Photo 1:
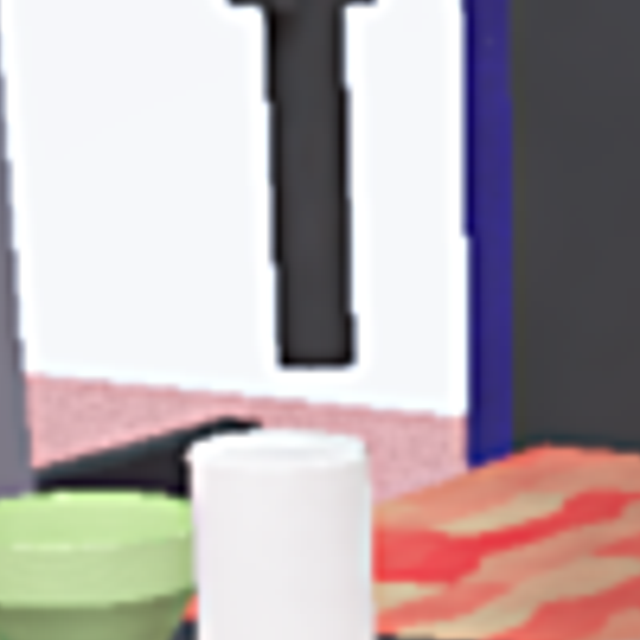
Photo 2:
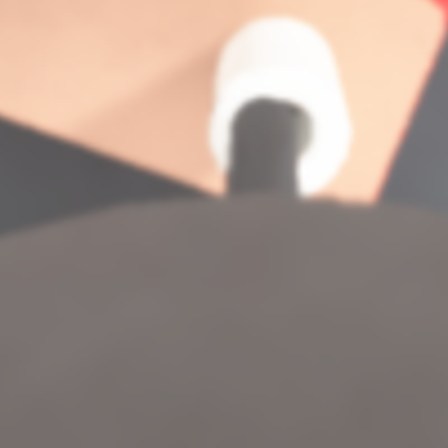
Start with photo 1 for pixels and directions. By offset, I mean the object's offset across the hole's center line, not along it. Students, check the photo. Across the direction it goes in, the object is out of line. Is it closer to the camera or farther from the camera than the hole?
Closer

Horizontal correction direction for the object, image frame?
left
